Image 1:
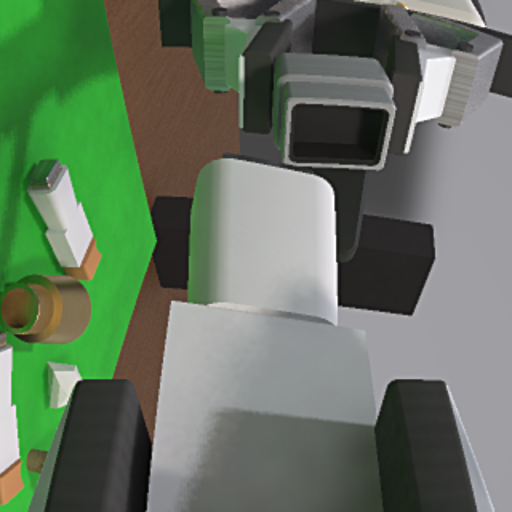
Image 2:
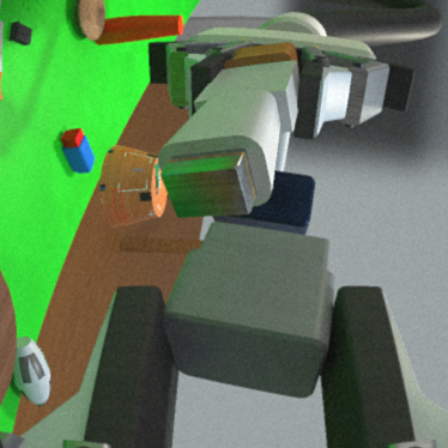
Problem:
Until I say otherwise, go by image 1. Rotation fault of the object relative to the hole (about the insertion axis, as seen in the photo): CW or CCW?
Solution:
CW
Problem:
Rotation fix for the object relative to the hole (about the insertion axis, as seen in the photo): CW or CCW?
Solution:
CCW
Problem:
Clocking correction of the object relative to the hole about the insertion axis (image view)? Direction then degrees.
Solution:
CCW 12 deg
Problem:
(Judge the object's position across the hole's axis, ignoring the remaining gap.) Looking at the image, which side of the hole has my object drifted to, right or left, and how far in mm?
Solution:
Left, 17.5 mm
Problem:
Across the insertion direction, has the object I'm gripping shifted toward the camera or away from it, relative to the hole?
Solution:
It has shifted away from the camera.
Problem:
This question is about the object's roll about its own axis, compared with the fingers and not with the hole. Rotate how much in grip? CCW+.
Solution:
+13°
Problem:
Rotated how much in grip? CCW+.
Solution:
-13°
